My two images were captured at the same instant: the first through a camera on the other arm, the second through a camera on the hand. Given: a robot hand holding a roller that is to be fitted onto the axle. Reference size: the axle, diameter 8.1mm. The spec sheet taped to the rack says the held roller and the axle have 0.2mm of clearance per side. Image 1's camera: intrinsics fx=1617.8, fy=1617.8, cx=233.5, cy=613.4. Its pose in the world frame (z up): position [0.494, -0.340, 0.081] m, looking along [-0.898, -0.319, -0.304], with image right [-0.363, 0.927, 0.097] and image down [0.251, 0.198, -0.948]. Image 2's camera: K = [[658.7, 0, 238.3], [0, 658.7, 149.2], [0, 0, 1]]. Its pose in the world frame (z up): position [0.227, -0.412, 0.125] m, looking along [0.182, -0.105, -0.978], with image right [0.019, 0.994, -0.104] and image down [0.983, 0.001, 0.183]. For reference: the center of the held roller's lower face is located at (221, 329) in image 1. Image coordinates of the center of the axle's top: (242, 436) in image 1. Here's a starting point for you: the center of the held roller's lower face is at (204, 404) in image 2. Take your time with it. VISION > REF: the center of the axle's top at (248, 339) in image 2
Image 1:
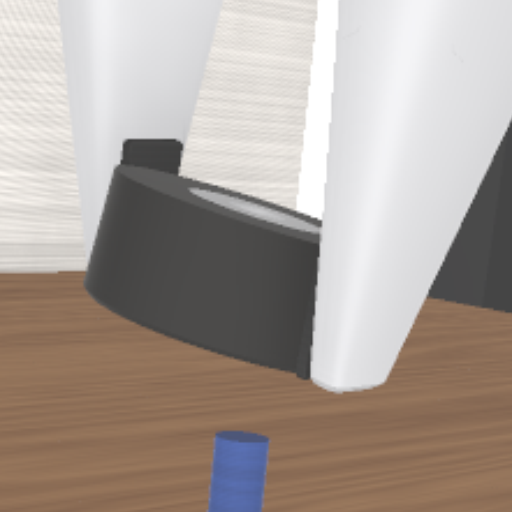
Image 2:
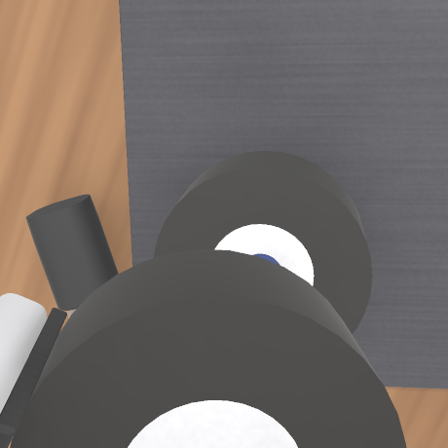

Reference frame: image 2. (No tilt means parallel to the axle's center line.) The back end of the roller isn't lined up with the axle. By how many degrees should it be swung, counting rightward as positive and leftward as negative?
-10°
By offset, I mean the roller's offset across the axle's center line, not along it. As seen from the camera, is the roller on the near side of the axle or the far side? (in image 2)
far
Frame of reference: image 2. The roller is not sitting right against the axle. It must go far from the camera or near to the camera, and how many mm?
Near to the camera, by 2 mm.
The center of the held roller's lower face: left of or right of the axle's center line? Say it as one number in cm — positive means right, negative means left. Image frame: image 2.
-0.4
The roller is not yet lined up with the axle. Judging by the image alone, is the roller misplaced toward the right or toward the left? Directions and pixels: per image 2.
Toward the left
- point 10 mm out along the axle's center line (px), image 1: (249, 369)
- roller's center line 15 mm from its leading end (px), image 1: (252, 227)
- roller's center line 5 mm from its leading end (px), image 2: (206, 425)
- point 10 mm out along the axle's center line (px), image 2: (241, 373)
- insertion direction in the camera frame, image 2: [0.10, -0.18, 0.98]
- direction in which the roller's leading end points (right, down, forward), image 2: [-0.09, -0.14, 0.99]
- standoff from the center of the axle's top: 1.5 cm
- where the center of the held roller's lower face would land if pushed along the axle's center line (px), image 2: (220, 347)
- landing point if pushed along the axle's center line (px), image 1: (211, 433)
